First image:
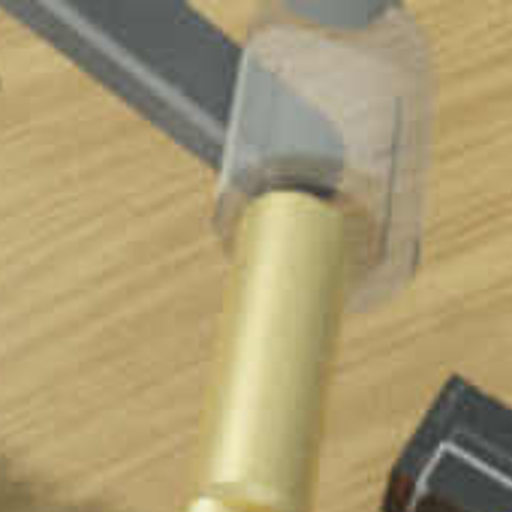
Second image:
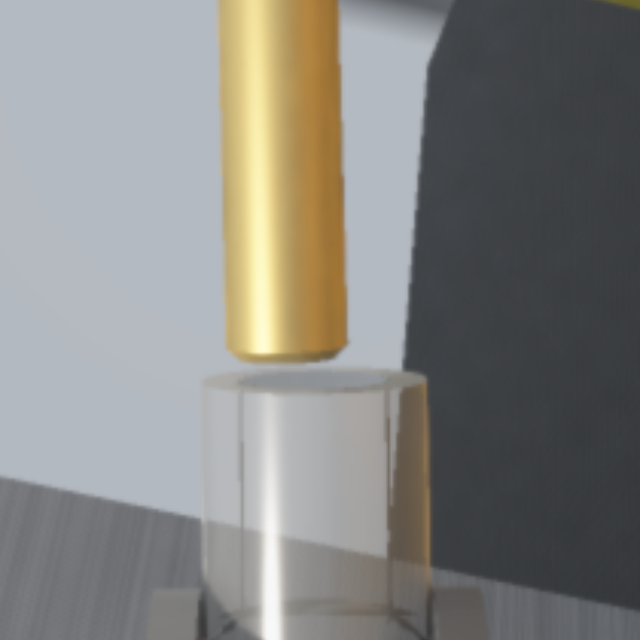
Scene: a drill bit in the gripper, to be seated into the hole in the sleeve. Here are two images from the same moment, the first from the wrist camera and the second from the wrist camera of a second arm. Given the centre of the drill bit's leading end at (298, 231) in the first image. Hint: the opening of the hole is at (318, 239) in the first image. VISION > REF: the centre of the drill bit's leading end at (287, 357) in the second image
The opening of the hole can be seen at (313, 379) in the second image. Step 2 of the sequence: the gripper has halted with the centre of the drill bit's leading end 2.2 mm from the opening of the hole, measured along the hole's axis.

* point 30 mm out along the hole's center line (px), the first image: (286, 477)
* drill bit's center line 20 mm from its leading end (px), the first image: (271, 384)
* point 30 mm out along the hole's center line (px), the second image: (309, 43)
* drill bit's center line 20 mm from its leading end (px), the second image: (281, 129)
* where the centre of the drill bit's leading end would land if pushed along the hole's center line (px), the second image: (287, 382)
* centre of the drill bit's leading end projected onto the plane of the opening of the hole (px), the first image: (300, 215)

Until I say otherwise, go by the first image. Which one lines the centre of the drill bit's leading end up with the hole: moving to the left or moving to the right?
right

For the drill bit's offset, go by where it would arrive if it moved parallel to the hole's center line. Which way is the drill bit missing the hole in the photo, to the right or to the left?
It's missing it to the left.

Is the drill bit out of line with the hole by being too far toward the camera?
Yes

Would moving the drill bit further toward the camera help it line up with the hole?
No
